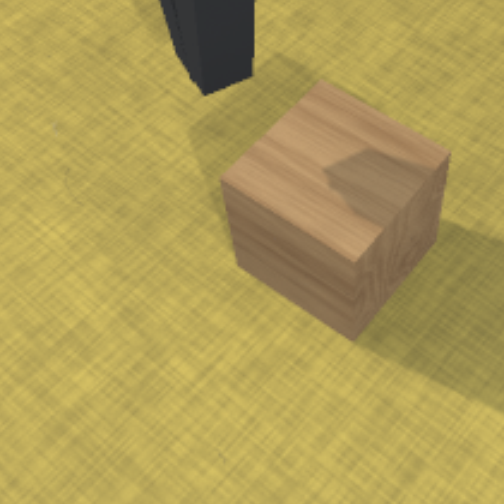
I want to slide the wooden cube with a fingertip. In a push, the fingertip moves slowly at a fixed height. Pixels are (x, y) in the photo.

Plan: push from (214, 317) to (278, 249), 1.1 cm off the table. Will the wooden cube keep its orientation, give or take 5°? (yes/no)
no
